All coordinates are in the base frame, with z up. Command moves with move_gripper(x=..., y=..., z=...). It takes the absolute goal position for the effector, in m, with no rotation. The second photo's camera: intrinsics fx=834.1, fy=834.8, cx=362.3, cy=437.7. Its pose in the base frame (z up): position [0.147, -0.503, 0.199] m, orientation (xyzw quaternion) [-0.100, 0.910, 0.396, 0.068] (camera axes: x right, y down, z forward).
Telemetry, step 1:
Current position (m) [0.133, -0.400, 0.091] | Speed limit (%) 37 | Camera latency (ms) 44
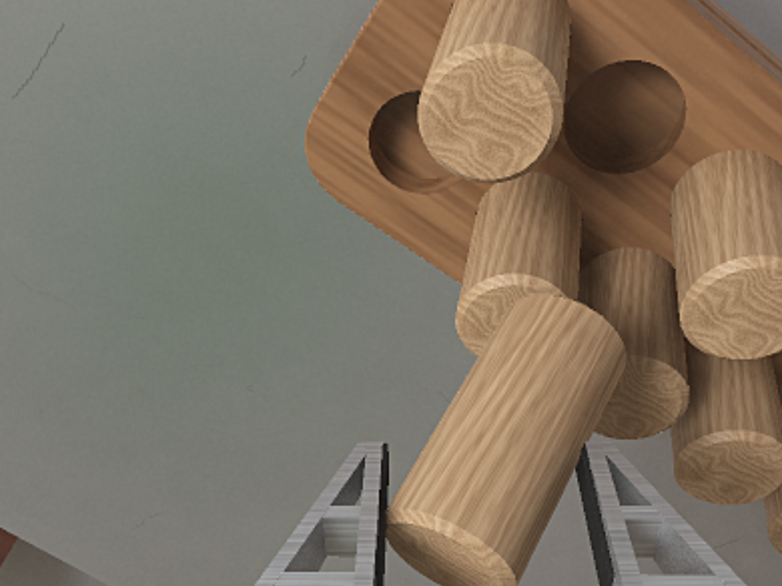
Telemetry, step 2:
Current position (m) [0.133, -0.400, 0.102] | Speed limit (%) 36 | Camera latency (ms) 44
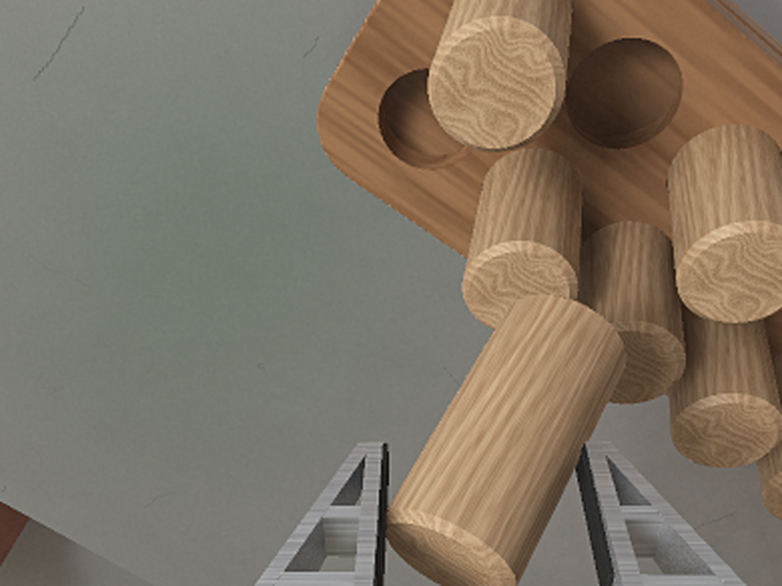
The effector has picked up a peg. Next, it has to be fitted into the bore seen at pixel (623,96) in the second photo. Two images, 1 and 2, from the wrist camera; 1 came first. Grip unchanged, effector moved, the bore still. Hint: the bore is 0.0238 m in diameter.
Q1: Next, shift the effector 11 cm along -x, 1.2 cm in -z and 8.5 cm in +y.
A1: move_gripper(x=0.023, y=-0.315, z=0.090)
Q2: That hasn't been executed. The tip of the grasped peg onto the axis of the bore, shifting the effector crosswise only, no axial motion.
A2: move_gripper(x=0.129, y=-0.420, z=0.102)
